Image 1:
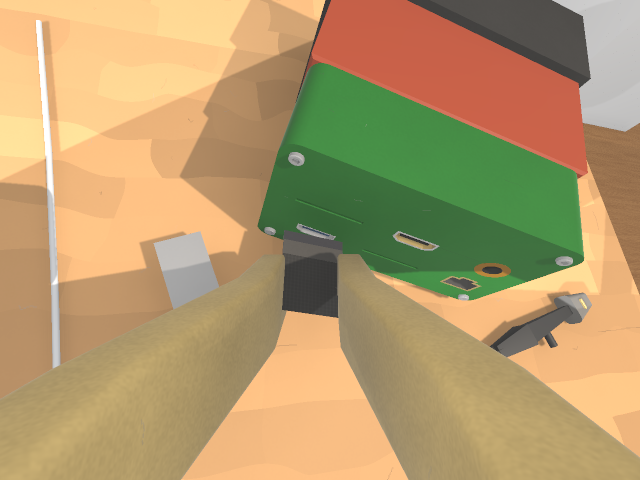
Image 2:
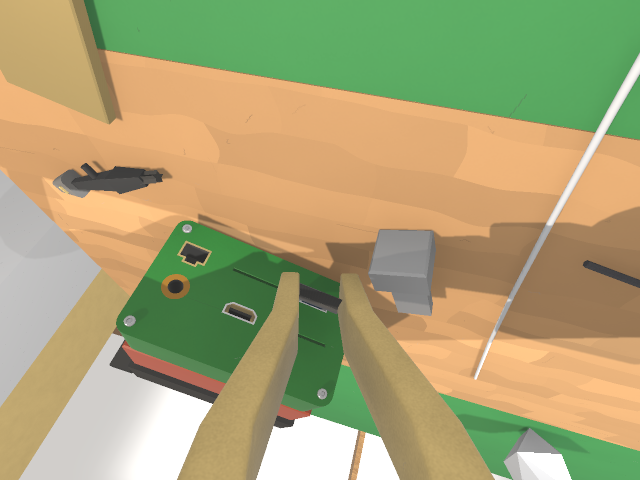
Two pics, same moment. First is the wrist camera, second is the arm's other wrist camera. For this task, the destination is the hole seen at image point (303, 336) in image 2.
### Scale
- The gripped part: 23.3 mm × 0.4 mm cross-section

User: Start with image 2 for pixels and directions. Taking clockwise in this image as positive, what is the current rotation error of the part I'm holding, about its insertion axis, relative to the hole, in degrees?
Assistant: +2.7°

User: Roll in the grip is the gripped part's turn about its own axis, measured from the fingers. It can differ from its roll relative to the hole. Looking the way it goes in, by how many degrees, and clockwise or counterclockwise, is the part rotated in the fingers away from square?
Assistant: It's rotated 21.0° clockwise away from square.

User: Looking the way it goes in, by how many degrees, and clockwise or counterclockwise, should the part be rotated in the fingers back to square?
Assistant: It should be rotated 21.0° counterclockwise back to square.

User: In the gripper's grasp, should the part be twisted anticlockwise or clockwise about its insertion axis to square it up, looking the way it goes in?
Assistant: Anticlockwise

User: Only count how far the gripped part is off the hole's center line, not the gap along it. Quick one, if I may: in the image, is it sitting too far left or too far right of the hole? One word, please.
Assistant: right

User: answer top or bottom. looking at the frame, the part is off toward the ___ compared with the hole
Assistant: top

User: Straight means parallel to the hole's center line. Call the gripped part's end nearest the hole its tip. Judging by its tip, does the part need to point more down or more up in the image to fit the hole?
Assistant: down

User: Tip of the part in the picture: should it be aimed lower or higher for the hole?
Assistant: lower

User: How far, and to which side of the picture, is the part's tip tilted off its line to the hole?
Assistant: 13.1° to the right
